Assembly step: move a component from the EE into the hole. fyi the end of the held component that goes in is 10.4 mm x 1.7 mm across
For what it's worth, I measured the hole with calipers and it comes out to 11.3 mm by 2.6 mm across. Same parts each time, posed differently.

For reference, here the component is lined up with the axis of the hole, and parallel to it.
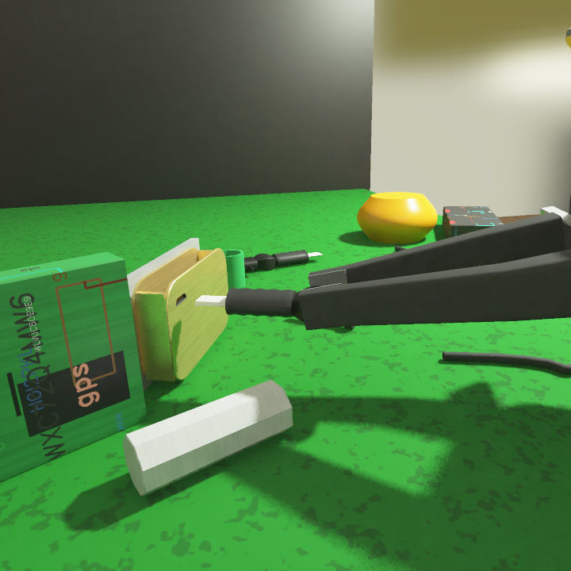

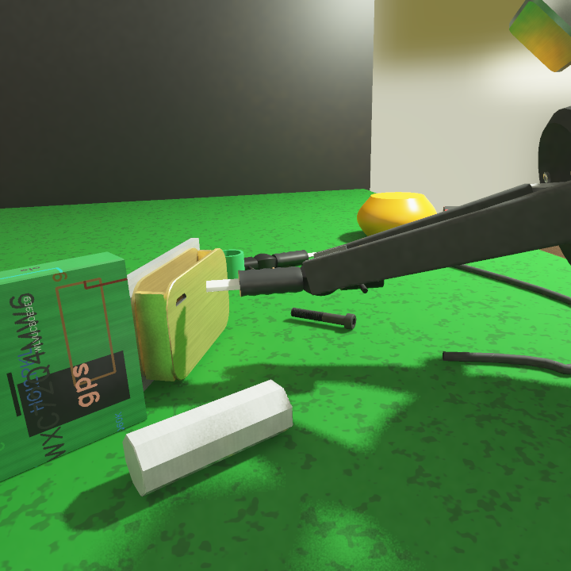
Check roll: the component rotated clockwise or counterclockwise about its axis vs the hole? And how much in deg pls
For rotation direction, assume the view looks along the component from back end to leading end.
6 degrees counterclockwise

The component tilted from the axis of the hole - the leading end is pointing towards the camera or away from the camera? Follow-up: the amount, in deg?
19 degrees towards

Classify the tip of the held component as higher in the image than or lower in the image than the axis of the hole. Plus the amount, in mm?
6 mm higher
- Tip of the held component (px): [206, 285]

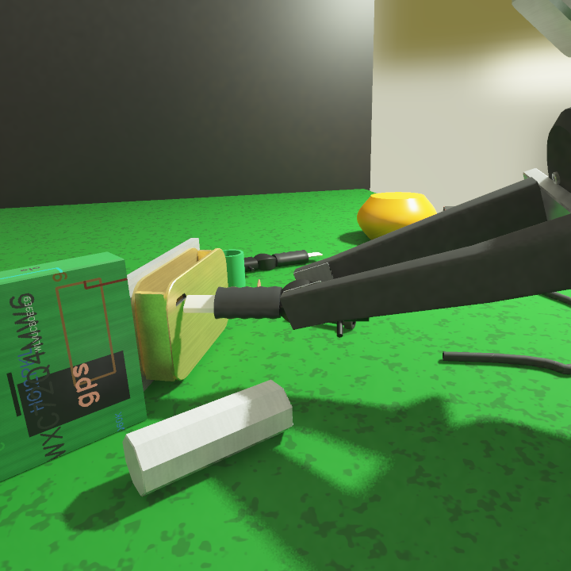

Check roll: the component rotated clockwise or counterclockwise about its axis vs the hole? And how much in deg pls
28 degrees counterclockwise

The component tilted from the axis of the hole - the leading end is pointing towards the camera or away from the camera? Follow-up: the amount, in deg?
3 degrees towards

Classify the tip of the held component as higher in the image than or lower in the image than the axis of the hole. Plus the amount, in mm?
2 mm lower
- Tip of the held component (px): [185, 302]

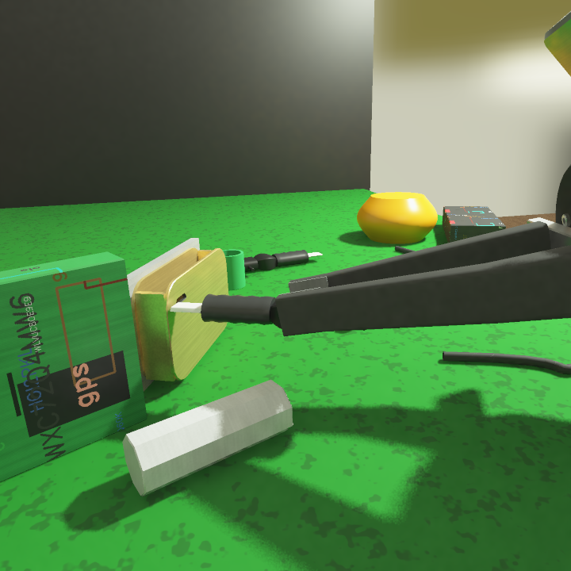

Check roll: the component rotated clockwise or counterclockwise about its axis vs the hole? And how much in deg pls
5 degrees clockwise

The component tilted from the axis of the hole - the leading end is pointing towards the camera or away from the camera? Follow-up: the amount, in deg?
0 degrees

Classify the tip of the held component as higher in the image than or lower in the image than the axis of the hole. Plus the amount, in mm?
3 mm lower
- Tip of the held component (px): [174, 306]

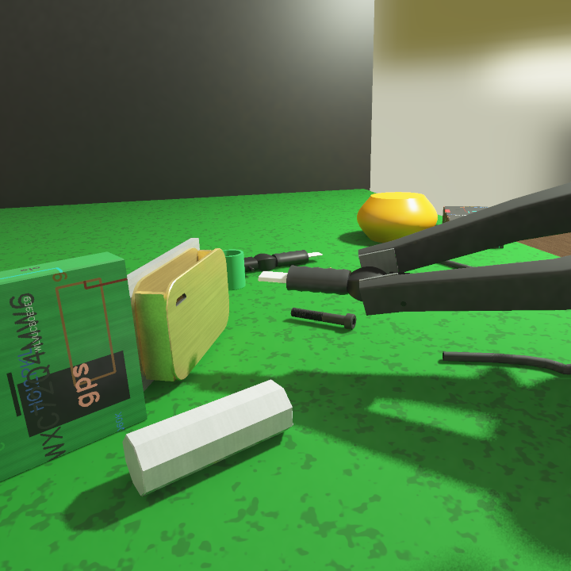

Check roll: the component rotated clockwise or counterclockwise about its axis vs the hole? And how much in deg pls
5 degrees counterclockwise

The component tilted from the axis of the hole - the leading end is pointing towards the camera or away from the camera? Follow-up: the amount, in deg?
3 degrees away

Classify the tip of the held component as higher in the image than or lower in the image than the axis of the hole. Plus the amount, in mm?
13 mm higher
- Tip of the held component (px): [261, 275]

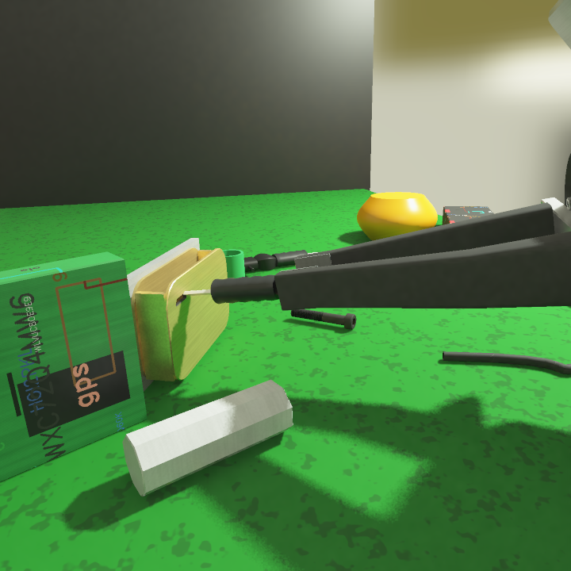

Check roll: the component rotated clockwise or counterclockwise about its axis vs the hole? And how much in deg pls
22 degrees clockwise

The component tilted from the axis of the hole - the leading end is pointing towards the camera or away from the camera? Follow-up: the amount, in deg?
4 degrees away

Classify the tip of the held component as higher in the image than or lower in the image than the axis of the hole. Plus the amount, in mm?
3 mm higher
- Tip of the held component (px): [188, 293]

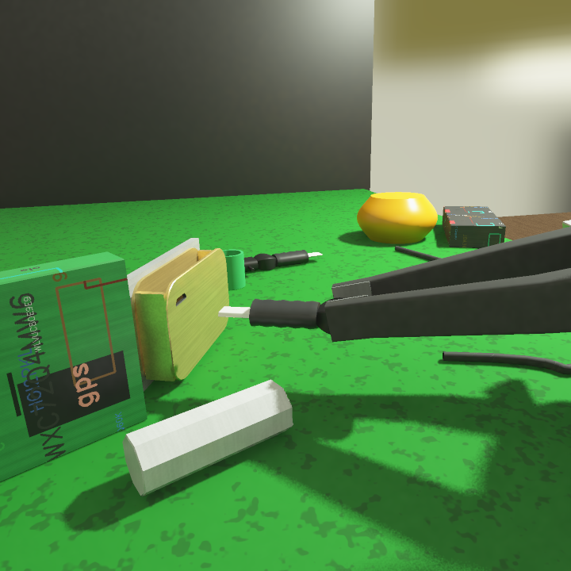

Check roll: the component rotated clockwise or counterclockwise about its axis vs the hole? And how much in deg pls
2 degrees clockwise

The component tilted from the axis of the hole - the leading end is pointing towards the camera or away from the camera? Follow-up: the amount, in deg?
0 degrees

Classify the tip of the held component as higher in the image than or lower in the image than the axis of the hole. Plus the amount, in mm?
5 mm lower
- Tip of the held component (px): [221, 310]

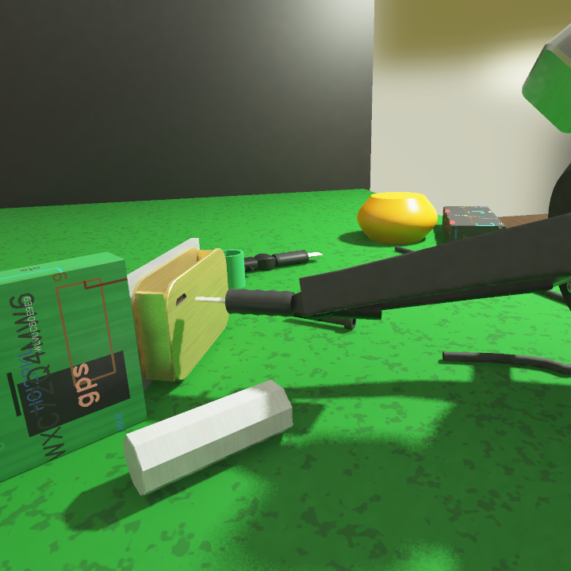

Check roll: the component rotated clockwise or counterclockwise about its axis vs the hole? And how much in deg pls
26 degrees clockwise

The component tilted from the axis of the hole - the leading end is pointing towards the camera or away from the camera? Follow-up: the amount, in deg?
1 degree towards

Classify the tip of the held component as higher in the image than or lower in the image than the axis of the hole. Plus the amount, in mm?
0 mm
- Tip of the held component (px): [198, 299]
